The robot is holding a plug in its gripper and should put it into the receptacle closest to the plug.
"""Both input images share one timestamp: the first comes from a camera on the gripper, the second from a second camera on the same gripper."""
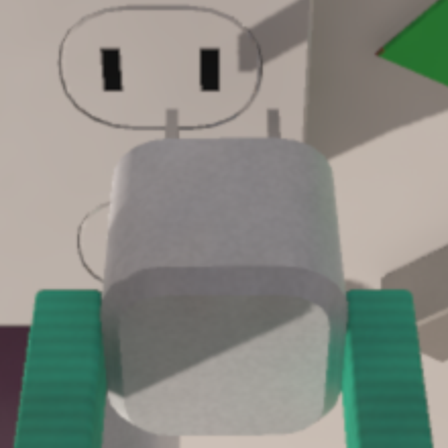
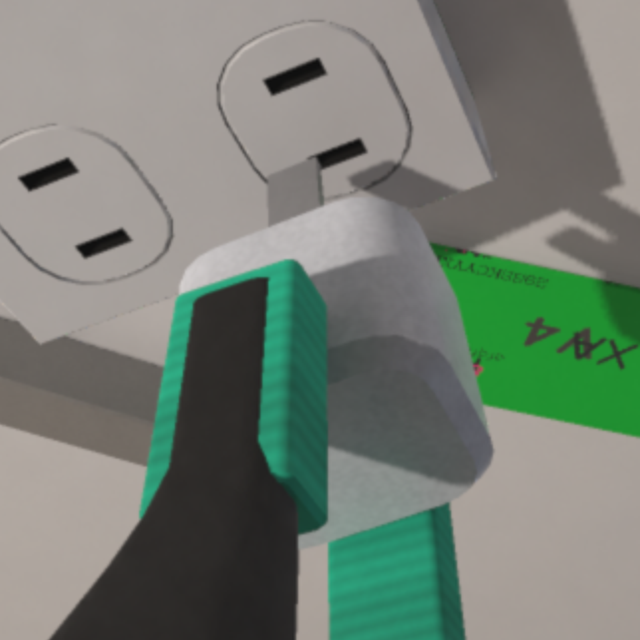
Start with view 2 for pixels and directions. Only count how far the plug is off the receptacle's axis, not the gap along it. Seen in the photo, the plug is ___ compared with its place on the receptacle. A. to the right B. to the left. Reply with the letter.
B
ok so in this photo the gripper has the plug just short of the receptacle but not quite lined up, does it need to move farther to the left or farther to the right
farther to the right
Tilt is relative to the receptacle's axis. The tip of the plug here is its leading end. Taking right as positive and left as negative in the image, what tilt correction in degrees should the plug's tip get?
2°
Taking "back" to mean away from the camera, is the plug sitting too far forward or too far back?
too far back
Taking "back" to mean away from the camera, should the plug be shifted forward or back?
forward
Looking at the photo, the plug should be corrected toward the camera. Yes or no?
Yes
